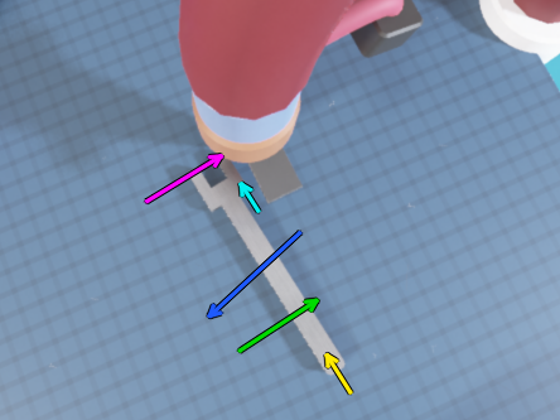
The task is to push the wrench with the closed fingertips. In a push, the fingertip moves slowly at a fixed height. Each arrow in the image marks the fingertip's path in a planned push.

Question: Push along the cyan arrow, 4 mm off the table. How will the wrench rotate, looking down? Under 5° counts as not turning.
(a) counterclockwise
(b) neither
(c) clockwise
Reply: b
